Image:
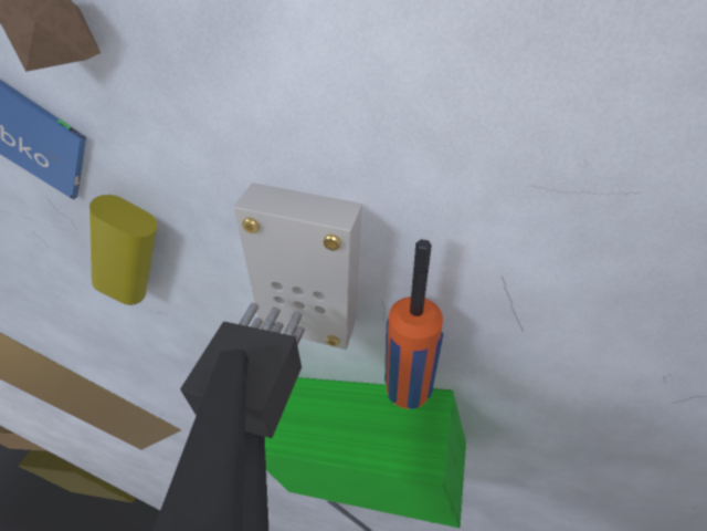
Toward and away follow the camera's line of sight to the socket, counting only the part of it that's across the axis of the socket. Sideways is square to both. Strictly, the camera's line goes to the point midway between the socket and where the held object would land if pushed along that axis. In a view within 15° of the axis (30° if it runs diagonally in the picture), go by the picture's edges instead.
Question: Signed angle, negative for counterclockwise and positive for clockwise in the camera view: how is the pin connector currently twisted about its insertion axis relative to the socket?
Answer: -4°

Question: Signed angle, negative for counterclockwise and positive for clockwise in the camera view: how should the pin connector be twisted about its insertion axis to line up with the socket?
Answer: 4°

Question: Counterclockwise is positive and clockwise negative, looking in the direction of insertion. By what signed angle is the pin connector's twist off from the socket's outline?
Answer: +4°

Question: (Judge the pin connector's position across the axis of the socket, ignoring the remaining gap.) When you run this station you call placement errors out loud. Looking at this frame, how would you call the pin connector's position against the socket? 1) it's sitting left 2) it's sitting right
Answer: 1

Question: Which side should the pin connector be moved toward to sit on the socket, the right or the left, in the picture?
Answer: right

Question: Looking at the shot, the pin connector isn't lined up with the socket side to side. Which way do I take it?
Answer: Right
